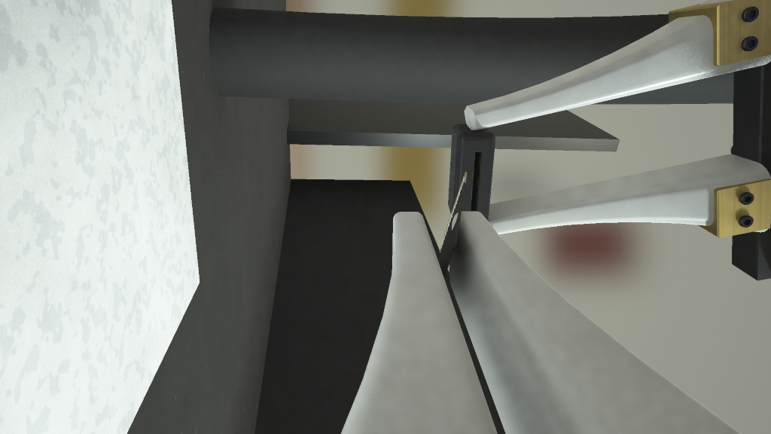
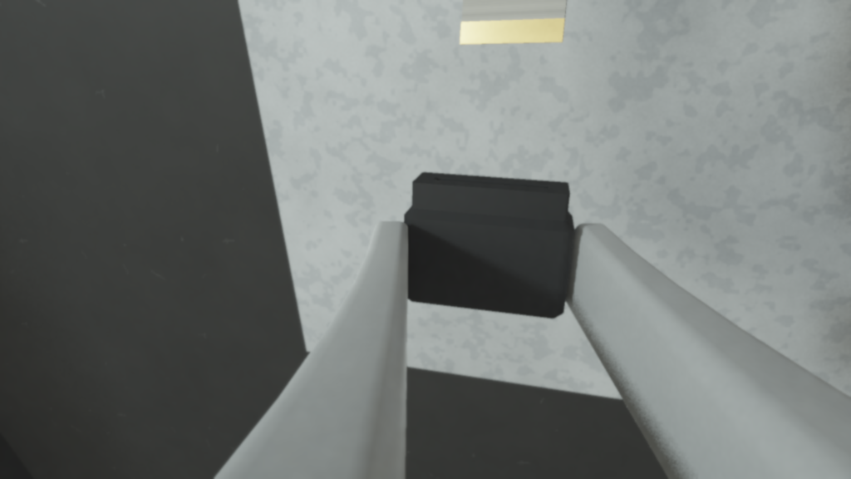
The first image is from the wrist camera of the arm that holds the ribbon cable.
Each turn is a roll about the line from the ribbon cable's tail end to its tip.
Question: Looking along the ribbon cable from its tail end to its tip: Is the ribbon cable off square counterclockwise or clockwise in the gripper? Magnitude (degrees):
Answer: clockwise, 14°
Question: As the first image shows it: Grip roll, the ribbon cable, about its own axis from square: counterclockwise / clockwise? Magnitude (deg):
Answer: clockwise, 14°
